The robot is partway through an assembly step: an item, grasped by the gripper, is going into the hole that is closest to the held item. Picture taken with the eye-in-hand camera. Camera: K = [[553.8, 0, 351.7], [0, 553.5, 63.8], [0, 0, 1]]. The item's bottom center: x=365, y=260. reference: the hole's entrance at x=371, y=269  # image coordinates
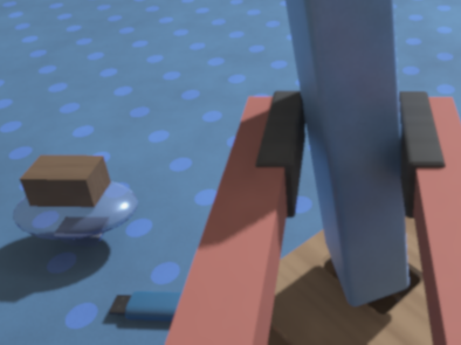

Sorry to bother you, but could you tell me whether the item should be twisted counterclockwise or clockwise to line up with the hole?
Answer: Counterclockwise
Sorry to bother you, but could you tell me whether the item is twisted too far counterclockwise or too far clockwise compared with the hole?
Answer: Clockwise
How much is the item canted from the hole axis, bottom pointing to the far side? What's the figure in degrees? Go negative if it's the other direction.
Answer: +4
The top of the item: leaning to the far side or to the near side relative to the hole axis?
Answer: near side
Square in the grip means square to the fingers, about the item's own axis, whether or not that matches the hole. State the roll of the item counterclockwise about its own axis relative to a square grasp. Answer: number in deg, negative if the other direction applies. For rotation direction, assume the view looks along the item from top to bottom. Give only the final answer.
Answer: +19
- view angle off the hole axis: 42°
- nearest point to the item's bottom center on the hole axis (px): x=371, y=250
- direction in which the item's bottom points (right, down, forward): [0.09, 0.85, 0.52]
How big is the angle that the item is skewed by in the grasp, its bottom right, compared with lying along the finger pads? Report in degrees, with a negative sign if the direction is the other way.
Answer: +5
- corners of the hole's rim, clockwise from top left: x=319, y=263, x=361, y=232, x=424, y=276, x=383, y=314
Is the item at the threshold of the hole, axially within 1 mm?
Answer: no
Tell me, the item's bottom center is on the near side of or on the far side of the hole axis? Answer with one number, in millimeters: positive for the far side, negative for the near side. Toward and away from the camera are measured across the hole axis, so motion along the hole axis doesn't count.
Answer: -4.0
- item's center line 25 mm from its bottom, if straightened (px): x=364, y=199
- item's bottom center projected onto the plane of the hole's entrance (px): x=365, y=279
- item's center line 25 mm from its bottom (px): x=358, y=203
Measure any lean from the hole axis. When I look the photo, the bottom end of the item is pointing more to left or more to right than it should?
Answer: right
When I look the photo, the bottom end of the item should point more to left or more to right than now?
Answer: left
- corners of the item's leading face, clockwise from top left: x=323, y=237, x=377, y=220, x=411, y=286, x=350, y=308
